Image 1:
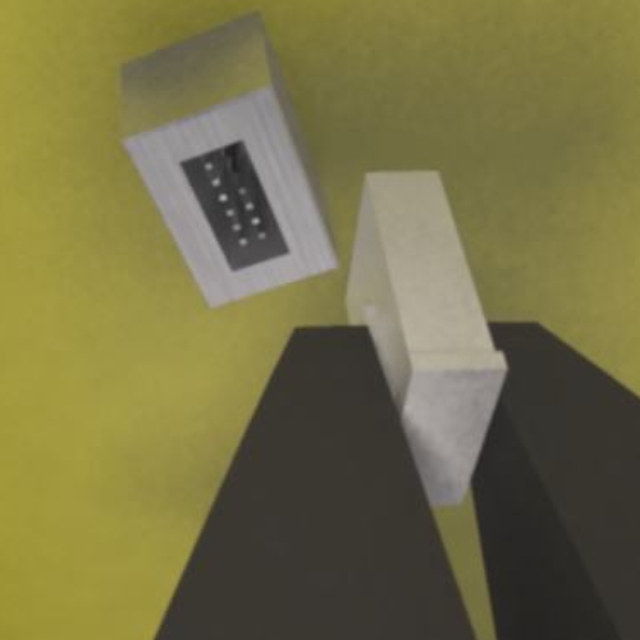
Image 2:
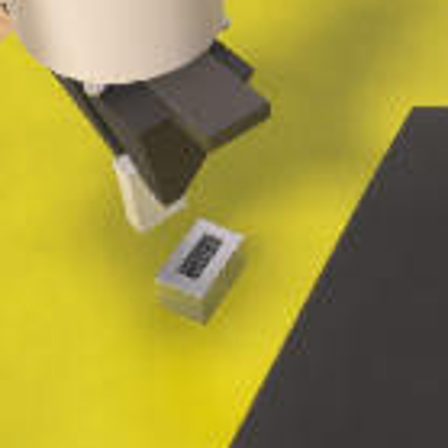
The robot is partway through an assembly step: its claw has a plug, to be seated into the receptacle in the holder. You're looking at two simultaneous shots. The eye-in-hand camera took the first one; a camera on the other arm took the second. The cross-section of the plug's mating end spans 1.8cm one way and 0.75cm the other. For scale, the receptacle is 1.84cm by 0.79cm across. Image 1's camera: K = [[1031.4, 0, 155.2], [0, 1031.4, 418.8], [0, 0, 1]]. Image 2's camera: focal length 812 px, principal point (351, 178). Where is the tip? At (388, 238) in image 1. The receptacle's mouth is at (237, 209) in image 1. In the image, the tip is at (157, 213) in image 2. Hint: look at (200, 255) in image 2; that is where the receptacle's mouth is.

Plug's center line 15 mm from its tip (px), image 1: (411, 332)
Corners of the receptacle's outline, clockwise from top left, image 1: (178, 162), (243, 139), (290, 253), (231, 272)
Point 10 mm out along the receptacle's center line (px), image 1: (243, 264)
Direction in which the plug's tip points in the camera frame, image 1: [-0.01, -0.75, 0.66]
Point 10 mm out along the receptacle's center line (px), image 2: (198, 237)
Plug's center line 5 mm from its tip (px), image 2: (156, 204)
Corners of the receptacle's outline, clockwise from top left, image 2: (204, 232), (224, 240), (196, 280), (175, 271)
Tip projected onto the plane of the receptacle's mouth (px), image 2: (161, 235)
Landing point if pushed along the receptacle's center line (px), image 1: (371, 174)

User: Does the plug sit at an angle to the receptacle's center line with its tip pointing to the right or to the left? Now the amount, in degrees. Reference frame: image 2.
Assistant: 0.0°

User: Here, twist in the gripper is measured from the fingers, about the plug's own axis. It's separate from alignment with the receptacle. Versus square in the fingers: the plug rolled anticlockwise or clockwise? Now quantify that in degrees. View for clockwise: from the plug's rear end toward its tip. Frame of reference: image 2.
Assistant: 0.0°

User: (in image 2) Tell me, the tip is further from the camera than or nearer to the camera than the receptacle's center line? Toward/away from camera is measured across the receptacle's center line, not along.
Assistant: Further

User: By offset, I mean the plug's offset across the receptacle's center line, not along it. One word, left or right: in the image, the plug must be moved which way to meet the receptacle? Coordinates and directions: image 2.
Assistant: right

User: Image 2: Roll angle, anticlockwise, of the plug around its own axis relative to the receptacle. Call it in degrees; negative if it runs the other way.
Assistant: -21.5
